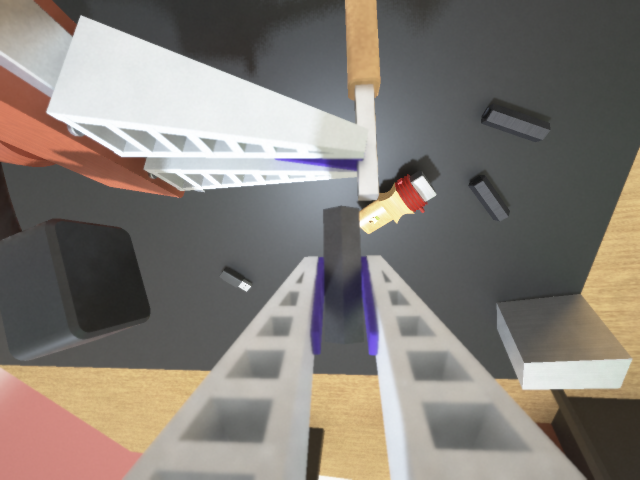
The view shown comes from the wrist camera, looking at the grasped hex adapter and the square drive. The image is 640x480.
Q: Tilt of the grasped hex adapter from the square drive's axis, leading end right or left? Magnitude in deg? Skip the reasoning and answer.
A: 0.0°
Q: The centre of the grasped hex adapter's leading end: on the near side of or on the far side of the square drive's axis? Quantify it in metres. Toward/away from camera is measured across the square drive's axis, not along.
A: 0.0003 m to the far side
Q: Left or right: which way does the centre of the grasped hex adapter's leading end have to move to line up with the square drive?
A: right
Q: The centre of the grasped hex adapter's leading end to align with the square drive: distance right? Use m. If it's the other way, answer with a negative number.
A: +0.0089
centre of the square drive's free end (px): (368, 197)
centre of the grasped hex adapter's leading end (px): (341, 211)
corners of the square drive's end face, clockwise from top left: (358, 194), (379, 193), (376, 200), (357, 200)
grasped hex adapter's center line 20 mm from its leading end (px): (342, 272)
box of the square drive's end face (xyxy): [357, 193, 379, 200]
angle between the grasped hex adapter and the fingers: 51.1°
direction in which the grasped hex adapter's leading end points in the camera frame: [-0.01, -0.99, 0.16]
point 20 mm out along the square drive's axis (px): (370, 258)
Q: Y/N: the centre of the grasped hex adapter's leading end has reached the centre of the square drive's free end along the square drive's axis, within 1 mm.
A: no
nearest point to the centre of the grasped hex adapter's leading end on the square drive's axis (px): (368, 209)
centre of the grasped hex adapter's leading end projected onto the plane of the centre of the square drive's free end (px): (340, 199)
